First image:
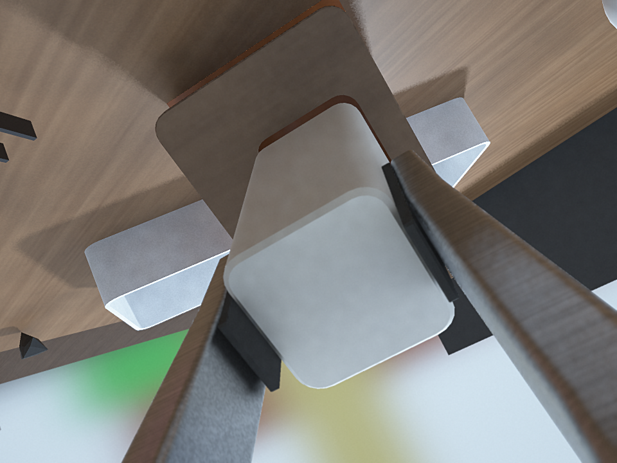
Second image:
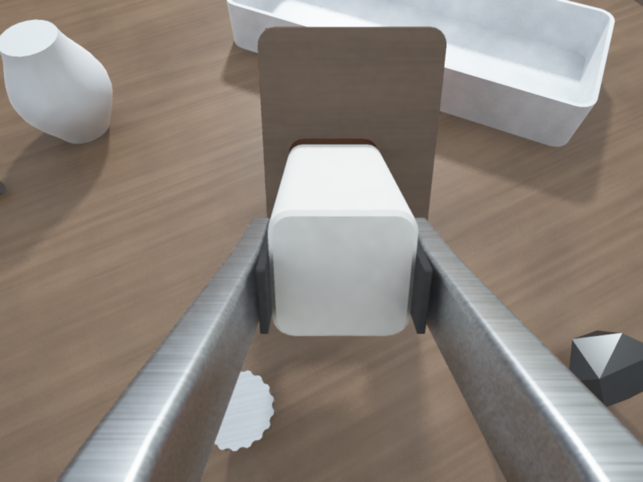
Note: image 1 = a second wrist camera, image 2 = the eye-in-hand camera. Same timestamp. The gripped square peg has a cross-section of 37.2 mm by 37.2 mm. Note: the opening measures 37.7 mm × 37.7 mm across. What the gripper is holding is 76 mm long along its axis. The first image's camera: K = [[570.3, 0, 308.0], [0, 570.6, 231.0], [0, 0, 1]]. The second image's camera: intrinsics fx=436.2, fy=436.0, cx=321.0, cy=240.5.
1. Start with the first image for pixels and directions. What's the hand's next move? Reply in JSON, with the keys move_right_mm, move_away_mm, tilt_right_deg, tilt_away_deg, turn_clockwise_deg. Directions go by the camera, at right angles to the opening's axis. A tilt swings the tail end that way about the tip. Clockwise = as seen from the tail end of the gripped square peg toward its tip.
{"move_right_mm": 0.2, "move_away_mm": -0.1, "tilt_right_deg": 0, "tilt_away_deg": 0, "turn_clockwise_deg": 0}
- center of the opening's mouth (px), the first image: (328, 166)
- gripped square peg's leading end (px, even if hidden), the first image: (328, 175)
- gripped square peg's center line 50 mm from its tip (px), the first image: (335, 243)
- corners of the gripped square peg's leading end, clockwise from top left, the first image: (253, 158), (348, 99), (402, 191), (311, 242)
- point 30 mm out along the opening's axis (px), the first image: (331, 198)
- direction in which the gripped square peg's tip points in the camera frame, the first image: [0.00, -0.42, 0.91]
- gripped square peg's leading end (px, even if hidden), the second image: (334, 188)
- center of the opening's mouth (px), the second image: (333, 182)
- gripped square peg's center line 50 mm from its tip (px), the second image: (338, 238)
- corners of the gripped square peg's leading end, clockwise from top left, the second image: (291, 146), (378, 146), (374, 227), (293, 227)
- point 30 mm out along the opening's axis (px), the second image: (335, 206)
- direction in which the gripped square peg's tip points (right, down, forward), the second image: [0.00, -0.42, 0.91]
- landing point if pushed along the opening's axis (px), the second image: (333, 182)
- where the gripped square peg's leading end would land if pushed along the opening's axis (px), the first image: (327, 166)
